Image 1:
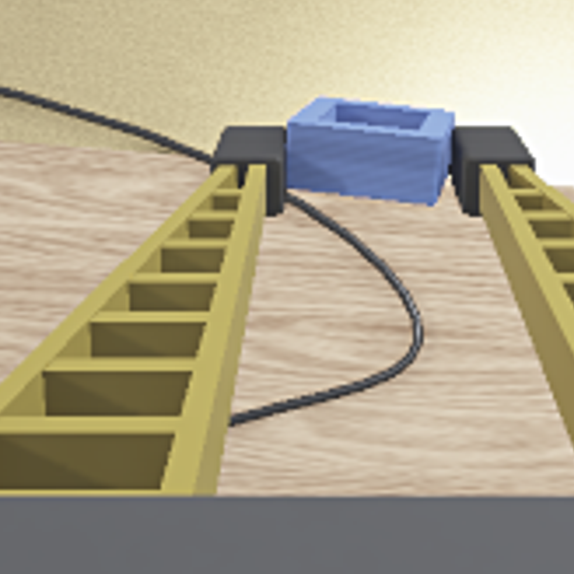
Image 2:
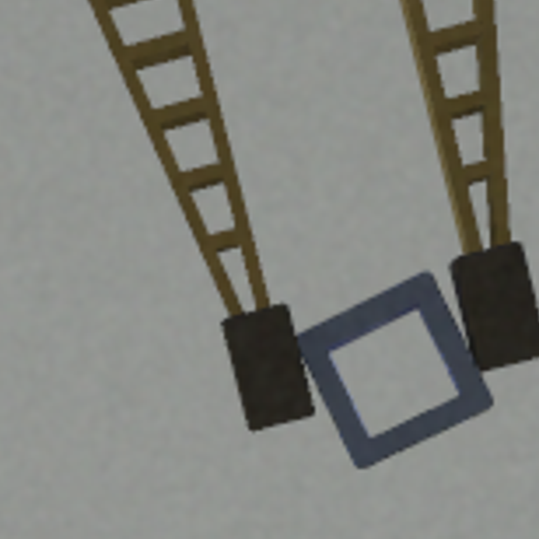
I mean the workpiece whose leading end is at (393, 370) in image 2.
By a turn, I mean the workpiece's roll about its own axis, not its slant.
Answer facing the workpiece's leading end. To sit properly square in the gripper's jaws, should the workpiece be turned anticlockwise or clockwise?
clockwise
